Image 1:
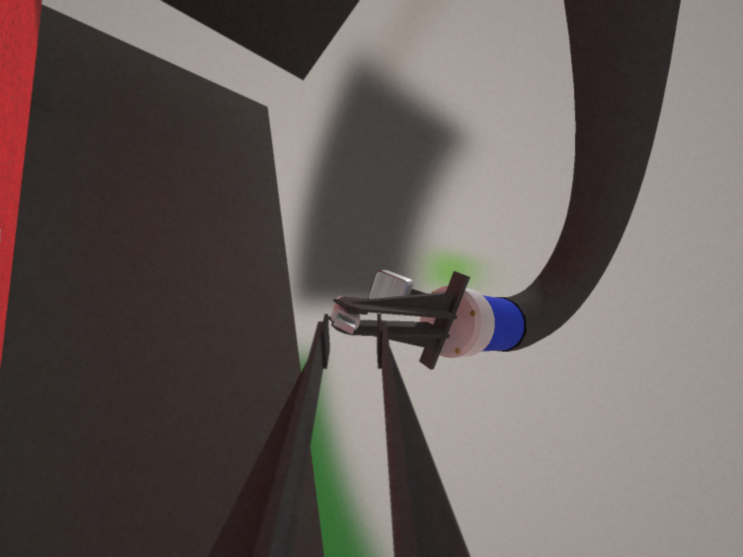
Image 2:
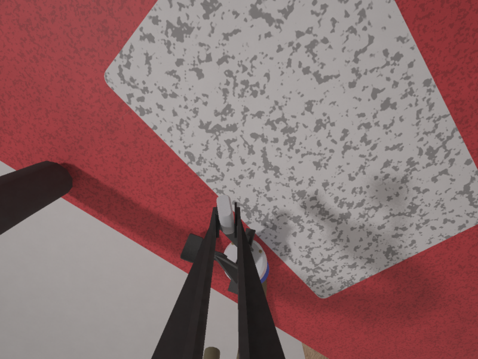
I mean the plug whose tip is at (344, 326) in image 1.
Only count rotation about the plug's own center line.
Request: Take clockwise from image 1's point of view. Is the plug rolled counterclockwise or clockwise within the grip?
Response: Clockwise
